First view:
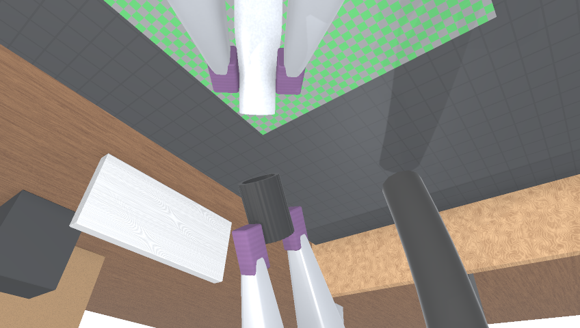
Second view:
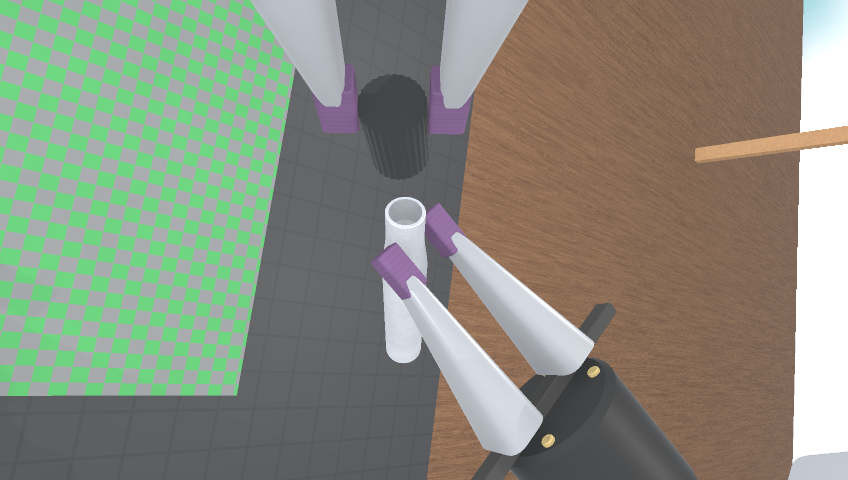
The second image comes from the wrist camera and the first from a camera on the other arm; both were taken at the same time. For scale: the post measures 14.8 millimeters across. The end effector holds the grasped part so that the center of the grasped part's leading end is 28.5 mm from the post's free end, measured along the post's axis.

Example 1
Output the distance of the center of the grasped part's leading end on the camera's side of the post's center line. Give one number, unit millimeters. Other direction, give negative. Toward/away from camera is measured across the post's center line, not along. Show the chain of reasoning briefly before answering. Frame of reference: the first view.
The first view: leading end at (258, 178), post at (257, 113)
The second view: leading end at (400, 152), post at (405, 211)
Let g be the gap along the axis, d the offset away from the first view's camera, and s the offset to the right in the first view
s ≈ 0.8 mm
In the first view it looks 28.3 mm out along the axis: 1.0 g - 0.08 d = 28.3
In the second view it looks -1.9 mm across the axis (right is positive): -0.75 d - 0.66 s = -1.9
Solving: g = 28.4 mm, d = 1.8 mm
Answer: -1.8
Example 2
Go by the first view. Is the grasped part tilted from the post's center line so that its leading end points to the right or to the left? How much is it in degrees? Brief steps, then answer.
Leading end at (258, 178)
20 mm back along its center line: (270, 221)
If it were straight, that would be at (258, 221)
The difference has a component of 12.2 px to the right
At about 2.24 px/mm, that's 12.2 / 2.24 = 5.4 mm
Its tail end leans asin(5.4 / 20) = 16° that way, so its leading end points to the left
Answer: 16° left
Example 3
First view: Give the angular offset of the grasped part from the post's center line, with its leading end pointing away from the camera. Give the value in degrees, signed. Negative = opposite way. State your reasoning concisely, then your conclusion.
Leading end at (258, 178)
20 mm back along its center line: (270, 221)
If it were straight, that would be at (258, 221)
The difference has a component of 2.2 px nearer to the camera
At about 0.84 px/mm, that's 2.2 / 0.84 = 2.6 mm
Its tail end leans asin(2.6 / 20) = 7° that way, so its leading end points further from the camera
Answer: +7
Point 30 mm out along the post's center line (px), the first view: (256, 183)
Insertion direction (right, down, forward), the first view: [0.03, -0.98, -0.22]
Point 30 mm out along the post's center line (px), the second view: (406, 150)
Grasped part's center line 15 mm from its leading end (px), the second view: (395, 127)
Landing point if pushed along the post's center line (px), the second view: (400, 210)
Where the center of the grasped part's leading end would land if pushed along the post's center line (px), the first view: (259, 113)
